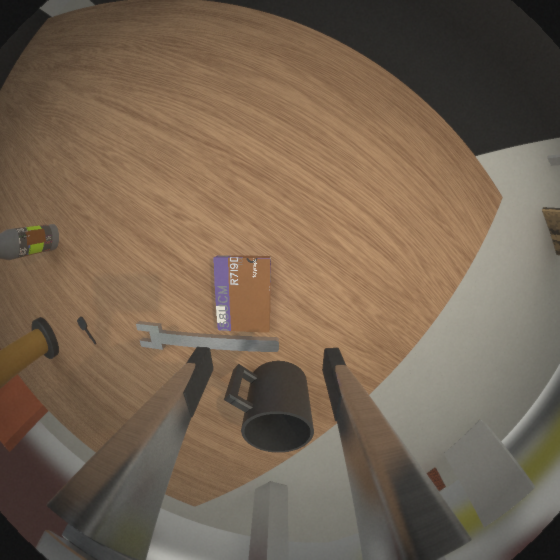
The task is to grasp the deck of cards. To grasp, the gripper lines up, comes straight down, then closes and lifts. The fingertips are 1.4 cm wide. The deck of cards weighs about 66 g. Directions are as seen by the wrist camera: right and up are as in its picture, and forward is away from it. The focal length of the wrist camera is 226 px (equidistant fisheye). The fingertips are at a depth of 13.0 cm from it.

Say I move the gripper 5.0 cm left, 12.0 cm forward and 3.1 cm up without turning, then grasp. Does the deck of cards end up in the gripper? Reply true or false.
false
